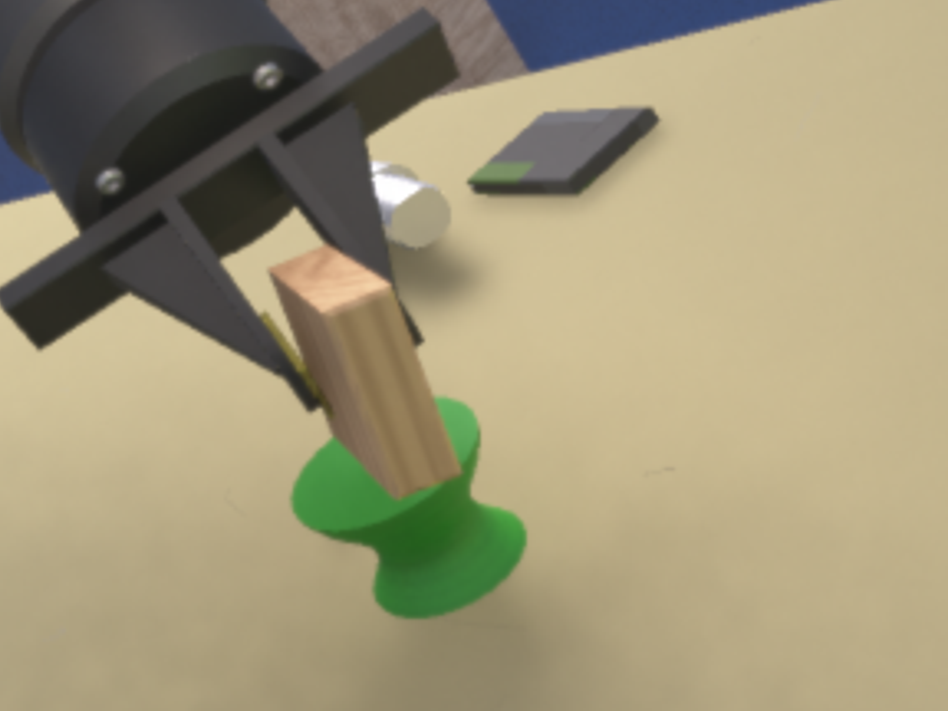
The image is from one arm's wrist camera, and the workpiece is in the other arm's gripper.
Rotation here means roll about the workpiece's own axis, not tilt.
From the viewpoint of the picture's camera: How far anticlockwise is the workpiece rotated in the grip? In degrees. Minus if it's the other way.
-12
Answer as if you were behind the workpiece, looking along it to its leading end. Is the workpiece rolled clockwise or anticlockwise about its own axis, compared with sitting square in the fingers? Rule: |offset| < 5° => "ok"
anticlockwise
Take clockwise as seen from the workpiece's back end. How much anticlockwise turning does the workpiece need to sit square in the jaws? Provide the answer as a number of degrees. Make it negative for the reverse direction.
-12
